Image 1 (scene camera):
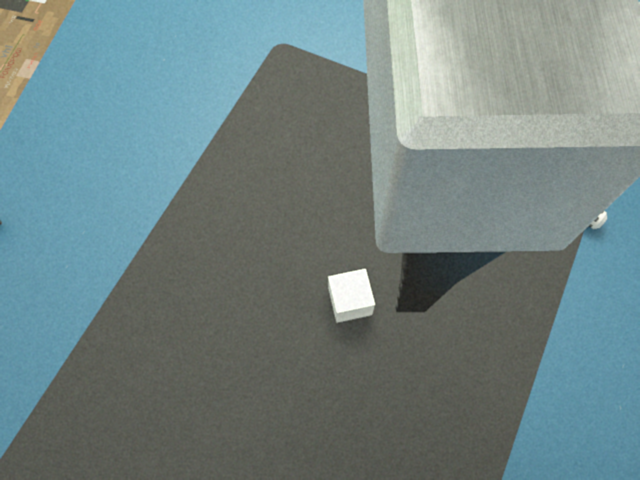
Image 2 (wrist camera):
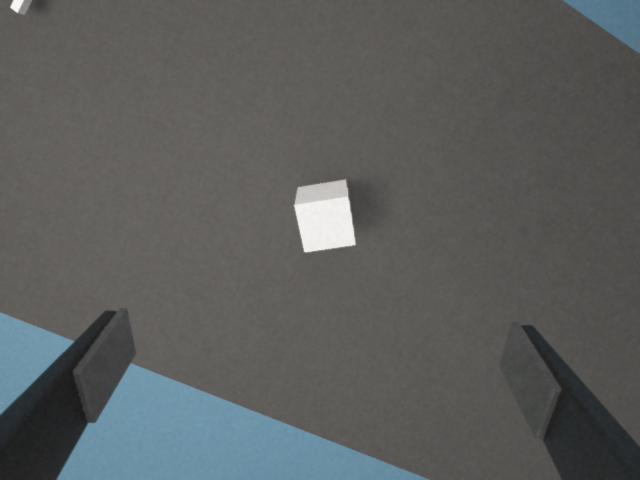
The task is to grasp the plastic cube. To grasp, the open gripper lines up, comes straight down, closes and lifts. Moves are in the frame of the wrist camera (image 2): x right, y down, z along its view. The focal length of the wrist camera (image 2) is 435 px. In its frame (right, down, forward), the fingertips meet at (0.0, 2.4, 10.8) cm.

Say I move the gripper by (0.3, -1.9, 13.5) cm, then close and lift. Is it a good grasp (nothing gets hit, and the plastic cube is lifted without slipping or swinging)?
No

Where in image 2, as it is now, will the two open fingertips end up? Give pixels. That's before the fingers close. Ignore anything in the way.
(242, 246) and (406, 251)

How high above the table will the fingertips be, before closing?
1.4 cm

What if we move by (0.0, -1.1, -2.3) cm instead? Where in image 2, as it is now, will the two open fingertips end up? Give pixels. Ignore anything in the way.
(81, 299) and (554, 316)

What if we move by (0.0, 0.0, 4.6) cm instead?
(188, 302) and (448, 311)
